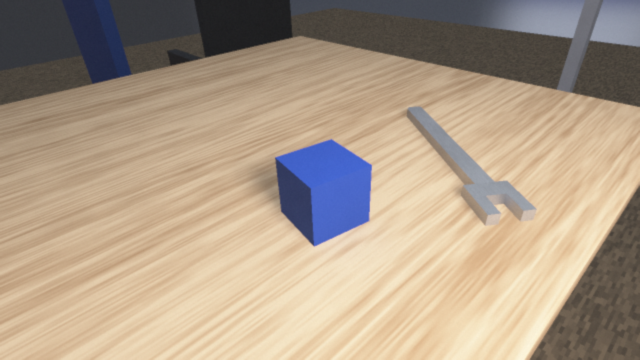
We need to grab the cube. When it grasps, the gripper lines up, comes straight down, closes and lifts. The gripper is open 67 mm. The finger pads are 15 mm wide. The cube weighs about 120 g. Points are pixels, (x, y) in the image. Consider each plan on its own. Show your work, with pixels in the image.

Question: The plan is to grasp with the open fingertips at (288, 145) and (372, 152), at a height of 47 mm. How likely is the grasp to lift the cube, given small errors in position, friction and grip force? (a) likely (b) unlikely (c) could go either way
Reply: Way in: clear.
The fingers overlap it by 3 mm from their tips.
They meet a corner or a slope.
That's too steep for friction to hold.
Answer: b

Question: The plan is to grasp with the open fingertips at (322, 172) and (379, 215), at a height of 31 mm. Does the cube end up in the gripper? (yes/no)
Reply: Way in: a finger hits the cube at (329, 147).
Answer: no
